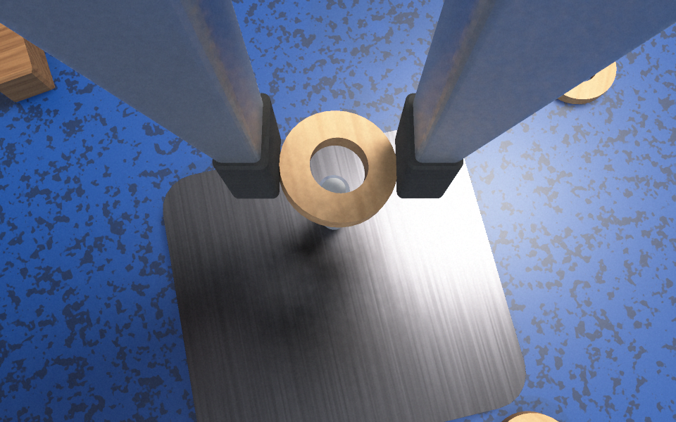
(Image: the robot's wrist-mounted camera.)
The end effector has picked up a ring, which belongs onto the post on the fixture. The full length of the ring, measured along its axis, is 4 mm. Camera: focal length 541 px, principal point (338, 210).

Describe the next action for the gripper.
Swing the ring's tail end 8 deg left and 3 deg down in the image, pivoting on its lower end. Then slide it straight on.
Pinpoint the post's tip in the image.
(333, 189)
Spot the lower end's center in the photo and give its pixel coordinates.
(336, 172)
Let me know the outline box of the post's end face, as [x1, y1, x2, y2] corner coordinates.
[321, 177, 345, 201]
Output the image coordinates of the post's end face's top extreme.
(333, 177)
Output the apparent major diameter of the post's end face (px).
25 px
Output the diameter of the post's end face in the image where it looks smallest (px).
24 px
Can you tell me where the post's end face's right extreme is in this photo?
(345, 189)
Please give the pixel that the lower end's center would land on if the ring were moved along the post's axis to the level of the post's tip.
(336, 194)
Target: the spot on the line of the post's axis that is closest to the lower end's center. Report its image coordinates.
(332, 166)
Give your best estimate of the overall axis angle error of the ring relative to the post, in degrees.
9 deg
